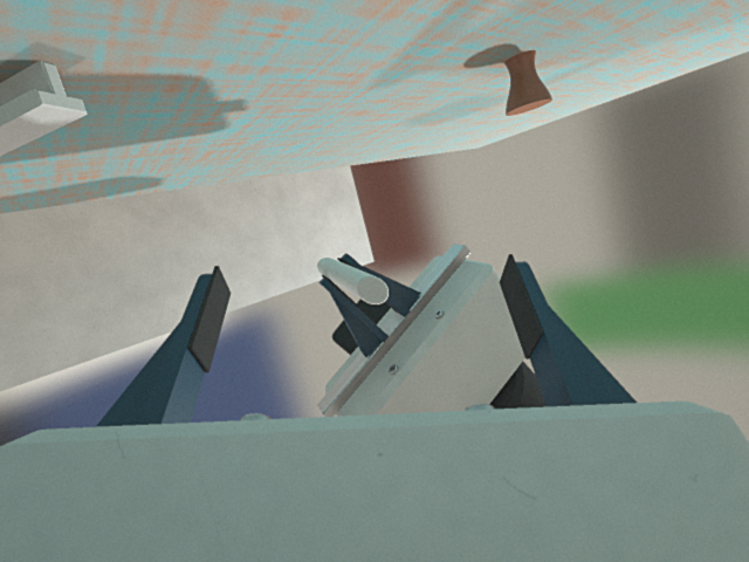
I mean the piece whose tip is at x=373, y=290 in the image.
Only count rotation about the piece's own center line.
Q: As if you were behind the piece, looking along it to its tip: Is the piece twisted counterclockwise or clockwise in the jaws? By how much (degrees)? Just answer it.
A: Clockwise, 15°

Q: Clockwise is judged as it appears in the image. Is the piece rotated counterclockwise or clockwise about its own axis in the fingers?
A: Counterclockwise

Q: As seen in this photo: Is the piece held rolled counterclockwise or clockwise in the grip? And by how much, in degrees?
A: Counterclockwise, 15°

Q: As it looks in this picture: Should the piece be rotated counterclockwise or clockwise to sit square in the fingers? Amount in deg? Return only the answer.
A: Clockwise, 15°
